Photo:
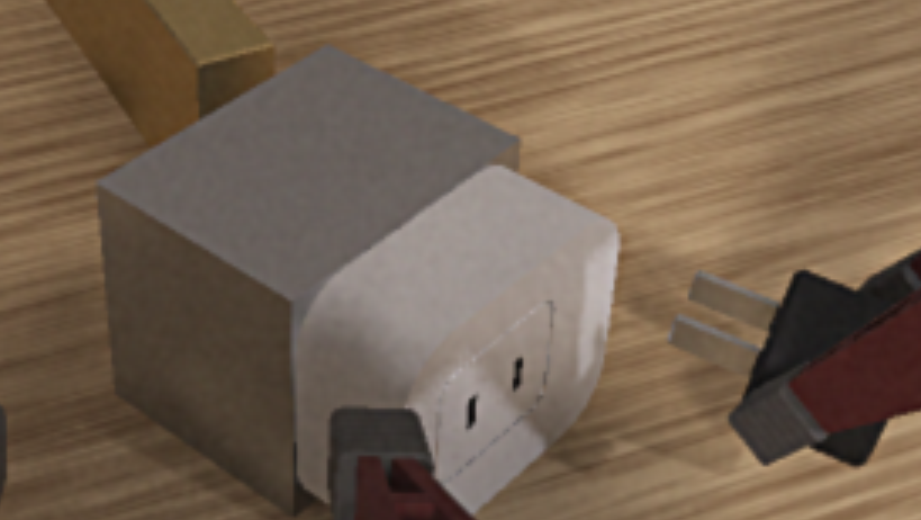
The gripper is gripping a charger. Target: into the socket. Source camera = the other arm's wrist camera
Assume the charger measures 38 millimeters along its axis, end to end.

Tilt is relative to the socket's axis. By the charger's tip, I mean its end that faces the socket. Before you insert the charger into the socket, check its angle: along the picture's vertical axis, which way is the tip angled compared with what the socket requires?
Down
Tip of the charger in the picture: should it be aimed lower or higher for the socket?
higher
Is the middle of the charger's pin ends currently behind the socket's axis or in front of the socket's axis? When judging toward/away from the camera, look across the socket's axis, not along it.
behind
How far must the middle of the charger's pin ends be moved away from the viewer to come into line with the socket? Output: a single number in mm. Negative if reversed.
-24
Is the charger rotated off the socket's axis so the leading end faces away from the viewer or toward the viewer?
toward
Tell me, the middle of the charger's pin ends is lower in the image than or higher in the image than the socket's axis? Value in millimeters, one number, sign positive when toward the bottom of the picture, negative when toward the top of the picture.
-29
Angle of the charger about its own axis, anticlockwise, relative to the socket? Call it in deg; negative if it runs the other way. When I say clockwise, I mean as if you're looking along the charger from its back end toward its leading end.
0
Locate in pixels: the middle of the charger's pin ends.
(681,305)
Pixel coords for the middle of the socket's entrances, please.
(494,392)
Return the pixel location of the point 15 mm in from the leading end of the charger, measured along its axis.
(763,339)
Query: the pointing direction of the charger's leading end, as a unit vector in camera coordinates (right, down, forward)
[-0.89, -0.37, 0.27]
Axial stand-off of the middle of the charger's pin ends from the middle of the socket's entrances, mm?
12 mm
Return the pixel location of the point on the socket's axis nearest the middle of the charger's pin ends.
(553,427)
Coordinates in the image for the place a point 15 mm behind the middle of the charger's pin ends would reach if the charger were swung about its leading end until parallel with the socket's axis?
(756,344)
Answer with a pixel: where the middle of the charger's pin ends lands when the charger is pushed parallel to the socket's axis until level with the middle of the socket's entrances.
(624,275)
